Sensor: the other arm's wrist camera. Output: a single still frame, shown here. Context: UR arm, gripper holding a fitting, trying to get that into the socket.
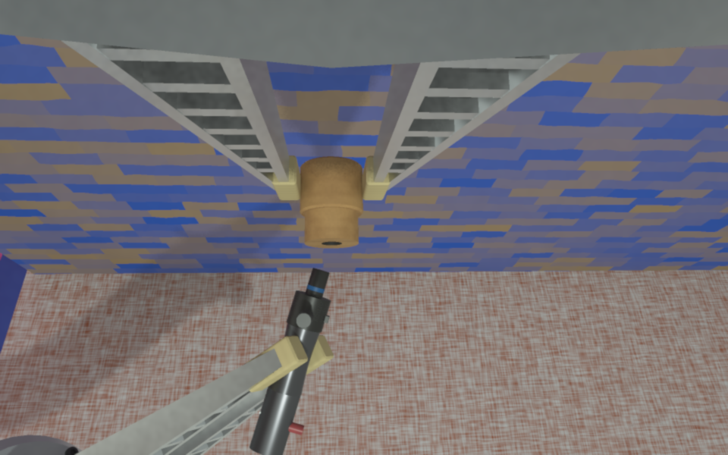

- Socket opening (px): x=331, y=243
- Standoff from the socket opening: 7.4 mm
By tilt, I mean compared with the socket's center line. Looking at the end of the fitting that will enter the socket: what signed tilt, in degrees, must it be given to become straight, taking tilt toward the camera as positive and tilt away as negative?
-9°
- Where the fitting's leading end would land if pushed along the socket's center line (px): x=321, y=245
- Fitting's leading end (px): x=321, y=270
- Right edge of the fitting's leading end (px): x=329, y=272
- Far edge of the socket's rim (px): x=331, y=245
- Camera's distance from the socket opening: 13.6 cm
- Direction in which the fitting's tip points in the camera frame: [0.29, -0.95, 0.09]
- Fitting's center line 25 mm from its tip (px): x=296, y=351
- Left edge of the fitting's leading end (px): x=312, y=267
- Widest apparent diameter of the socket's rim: 21 px
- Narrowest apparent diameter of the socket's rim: 4 px
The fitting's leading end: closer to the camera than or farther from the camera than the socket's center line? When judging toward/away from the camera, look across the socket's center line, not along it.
Farther
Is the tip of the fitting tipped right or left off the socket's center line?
Right
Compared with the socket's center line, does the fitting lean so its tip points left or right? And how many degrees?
17 deg right
